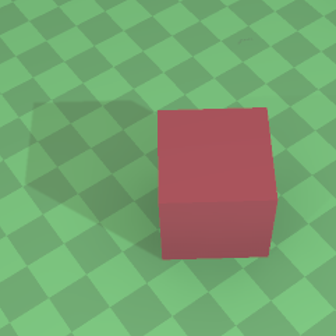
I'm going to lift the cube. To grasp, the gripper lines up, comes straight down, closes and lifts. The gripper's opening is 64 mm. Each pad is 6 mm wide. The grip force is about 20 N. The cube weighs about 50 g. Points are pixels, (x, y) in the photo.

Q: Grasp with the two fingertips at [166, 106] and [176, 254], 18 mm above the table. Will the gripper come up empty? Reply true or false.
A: false
